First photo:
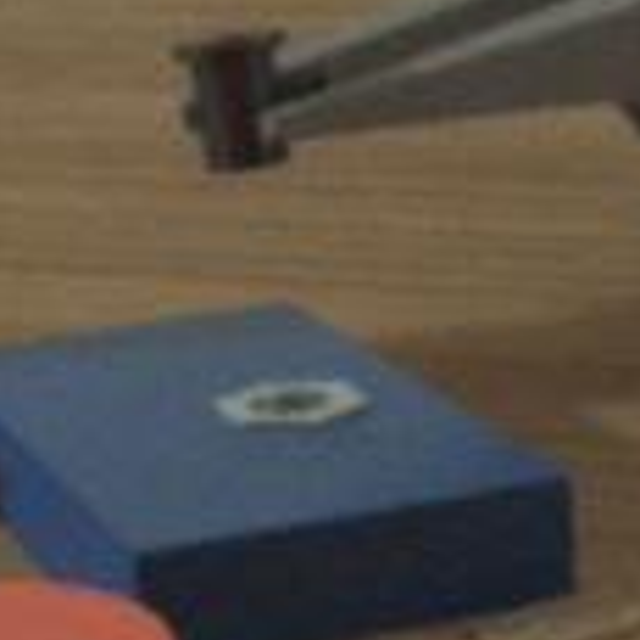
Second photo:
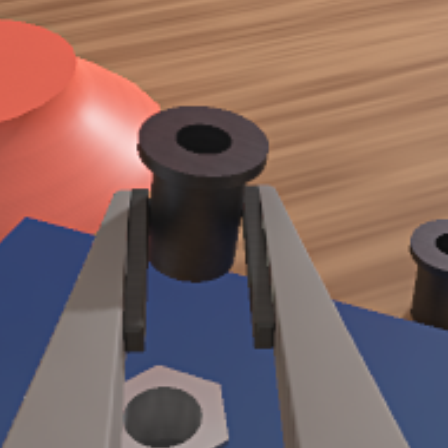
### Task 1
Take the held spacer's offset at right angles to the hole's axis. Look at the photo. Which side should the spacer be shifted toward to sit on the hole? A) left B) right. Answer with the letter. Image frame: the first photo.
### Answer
B

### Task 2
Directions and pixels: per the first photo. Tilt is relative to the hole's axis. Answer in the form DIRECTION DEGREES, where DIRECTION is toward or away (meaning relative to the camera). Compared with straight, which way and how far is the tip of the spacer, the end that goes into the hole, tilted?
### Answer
toward 5

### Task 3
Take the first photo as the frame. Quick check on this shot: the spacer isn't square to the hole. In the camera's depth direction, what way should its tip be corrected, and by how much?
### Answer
Away from the camera, 5°

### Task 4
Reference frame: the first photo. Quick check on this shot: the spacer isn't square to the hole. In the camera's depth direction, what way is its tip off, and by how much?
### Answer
Toward the camera, 5°

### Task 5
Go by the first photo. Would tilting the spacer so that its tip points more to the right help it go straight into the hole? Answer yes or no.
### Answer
no

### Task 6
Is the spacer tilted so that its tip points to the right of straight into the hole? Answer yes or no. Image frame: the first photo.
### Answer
yes

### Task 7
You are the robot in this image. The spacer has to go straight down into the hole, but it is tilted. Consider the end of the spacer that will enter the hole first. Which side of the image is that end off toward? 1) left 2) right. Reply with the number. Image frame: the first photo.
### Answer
2

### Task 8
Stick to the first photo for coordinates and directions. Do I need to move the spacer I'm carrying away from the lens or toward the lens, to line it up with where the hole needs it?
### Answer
I need to move it toward the lens.

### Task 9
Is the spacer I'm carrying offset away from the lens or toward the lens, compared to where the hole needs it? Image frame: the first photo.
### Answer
It's offset away from the lens.
